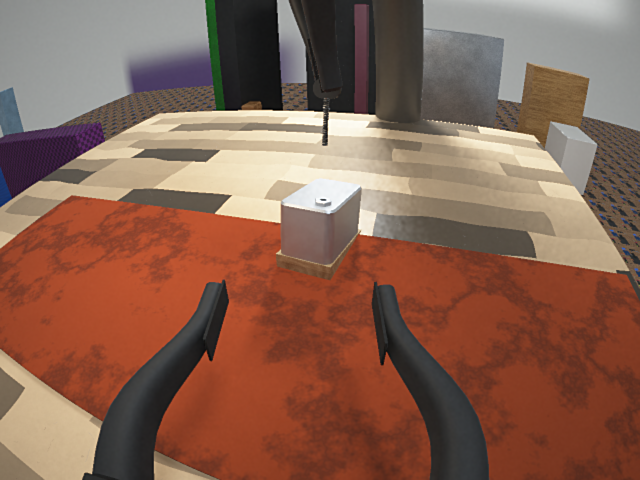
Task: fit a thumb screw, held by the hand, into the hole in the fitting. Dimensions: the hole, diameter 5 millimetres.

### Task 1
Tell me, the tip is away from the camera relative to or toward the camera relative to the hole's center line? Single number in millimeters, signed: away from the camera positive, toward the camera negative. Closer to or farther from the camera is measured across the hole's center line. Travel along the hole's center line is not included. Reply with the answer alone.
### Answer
3
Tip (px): (324, 145)
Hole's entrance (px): (323, 199)
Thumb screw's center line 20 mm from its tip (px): (326, 113)
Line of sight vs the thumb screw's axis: 79 degrees
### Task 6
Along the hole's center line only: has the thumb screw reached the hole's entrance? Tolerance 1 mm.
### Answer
No
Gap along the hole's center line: 35 mm
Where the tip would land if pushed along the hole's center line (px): (322, 198)
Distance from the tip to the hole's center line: 3 mm
